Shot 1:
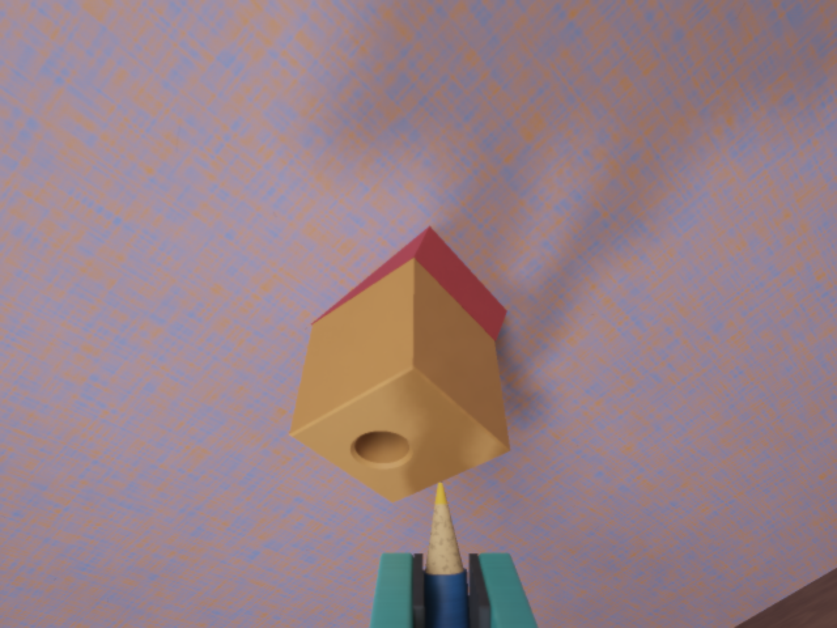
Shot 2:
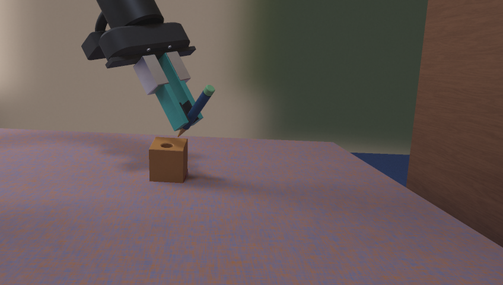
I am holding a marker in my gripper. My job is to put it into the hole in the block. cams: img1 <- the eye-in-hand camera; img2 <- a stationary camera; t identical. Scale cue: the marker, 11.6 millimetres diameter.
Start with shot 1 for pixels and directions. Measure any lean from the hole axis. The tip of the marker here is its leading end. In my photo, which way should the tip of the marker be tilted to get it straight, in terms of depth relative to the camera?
Away from the camera

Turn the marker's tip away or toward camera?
away
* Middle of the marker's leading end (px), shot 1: [440, 482]
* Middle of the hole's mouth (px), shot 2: [167, 145]
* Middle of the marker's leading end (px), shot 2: [177, 136]

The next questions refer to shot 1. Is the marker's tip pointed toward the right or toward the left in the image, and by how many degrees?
Toward the left, 2.7°

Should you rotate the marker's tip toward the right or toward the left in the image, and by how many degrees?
Toward the right, 2.7°

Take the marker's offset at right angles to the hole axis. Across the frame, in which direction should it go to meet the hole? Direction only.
left

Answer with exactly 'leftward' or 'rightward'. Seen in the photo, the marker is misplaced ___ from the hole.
rightward
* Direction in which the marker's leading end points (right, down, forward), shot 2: [-0.52, 0.61, 0.60]
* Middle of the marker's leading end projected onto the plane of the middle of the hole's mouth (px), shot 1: [439, 456]
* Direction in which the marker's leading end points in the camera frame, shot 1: [-0.04, -0.97, 0.25]
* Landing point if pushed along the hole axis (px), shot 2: [177, 142]
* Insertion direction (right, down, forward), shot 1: [0.00, -0.65, 0.76]
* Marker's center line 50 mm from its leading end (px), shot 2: [194, 111]
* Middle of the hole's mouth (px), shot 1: [381, 450]
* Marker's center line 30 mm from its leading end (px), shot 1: [446, 606]
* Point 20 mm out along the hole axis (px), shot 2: [166, 130]
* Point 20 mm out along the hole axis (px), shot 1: [377, 518]

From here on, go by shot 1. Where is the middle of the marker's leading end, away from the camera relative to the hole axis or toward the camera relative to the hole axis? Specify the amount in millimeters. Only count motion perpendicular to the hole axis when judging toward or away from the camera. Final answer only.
Away, 2.6 mm

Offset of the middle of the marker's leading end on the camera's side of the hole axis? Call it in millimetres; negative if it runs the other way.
-2.6

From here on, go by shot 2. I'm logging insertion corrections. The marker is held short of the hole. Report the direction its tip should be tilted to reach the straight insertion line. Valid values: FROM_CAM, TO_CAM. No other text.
TO_CAM

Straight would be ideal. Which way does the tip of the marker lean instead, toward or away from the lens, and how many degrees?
Away from the lens, 25.8°
